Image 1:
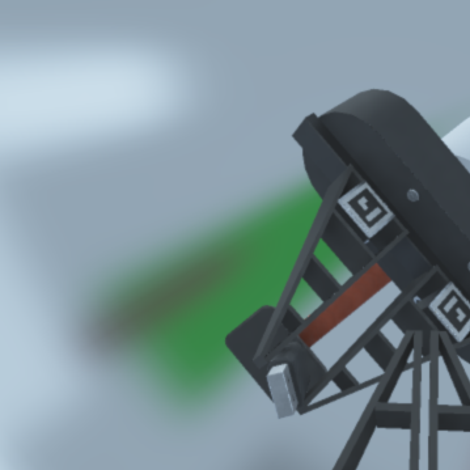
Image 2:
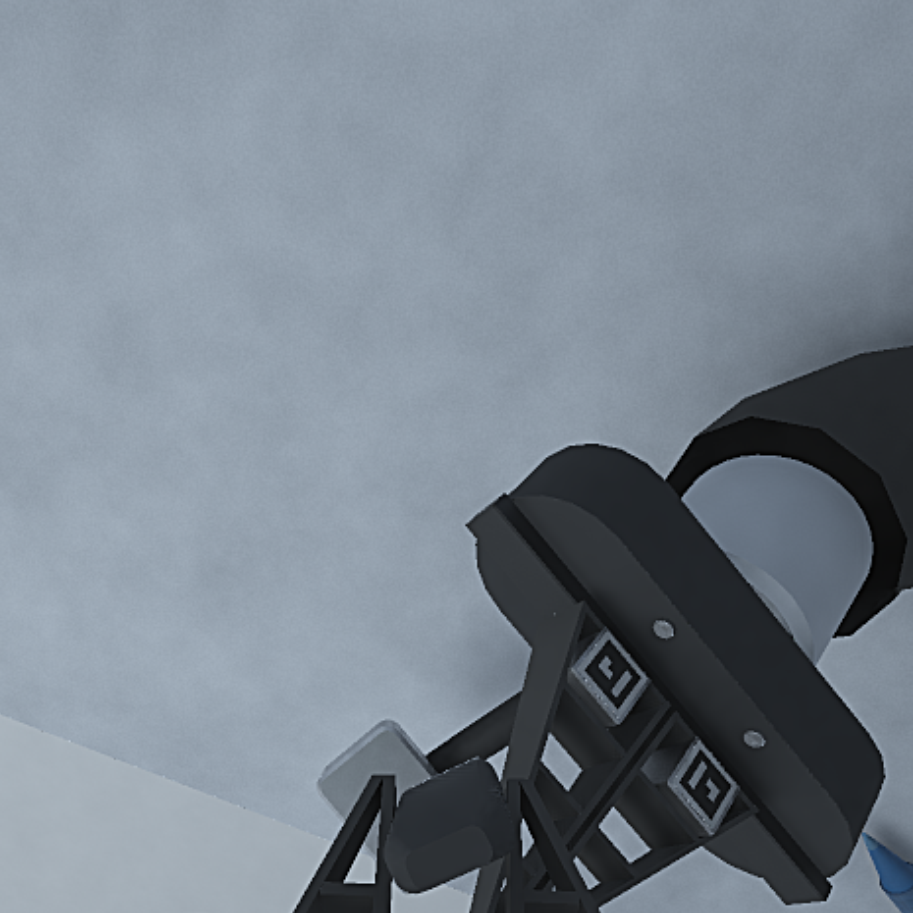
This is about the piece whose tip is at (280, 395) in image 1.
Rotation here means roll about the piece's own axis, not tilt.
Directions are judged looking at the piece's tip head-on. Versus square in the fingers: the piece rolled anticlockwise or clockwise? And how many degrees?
Clockwise, 26°
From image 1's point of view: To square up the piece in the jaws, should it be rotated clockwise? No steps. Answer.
No
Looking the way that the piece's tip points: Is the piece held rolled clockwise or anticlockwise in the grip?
Anticlockwise
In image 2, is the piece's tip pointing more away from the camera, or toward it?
Away
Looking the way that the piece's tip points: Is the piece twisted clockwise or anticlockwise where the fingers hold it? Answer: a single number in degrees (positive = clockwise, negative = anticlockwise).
-26
